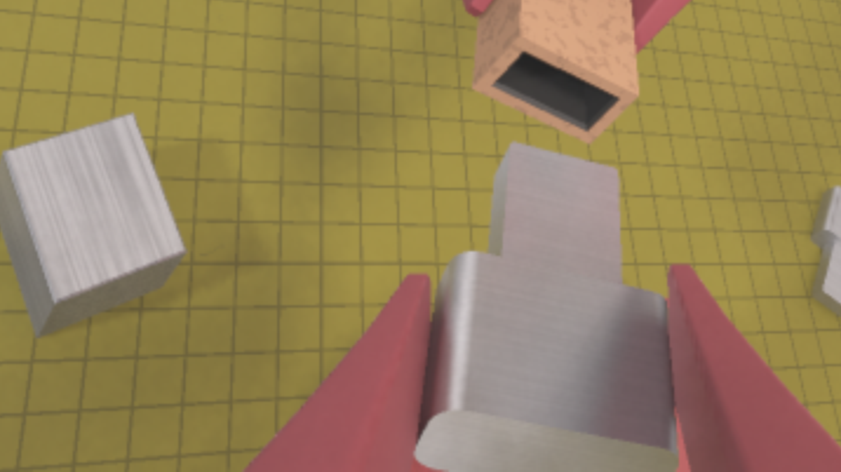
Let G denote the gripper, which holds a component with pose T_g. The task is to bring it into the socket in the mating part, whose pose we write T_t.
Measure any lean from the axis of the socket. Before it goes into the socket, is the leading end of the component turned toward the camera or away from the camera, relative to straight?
away
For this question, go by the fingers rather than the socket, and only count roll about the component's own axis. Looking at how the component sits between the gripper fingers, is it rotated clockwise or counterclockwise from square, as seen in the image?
Clockwise
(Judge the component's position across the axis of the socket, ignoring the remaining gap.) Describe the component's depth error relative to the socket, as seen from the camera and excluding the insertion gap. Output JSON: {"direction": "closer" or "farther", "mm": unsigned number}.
{"direction": "closer", "mm": 2.0}
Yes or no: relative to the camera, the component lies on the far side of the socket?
No
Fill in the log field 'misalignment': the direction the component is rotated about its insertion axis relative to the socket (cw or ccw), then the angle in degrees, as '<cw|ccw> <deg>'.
ccw 15
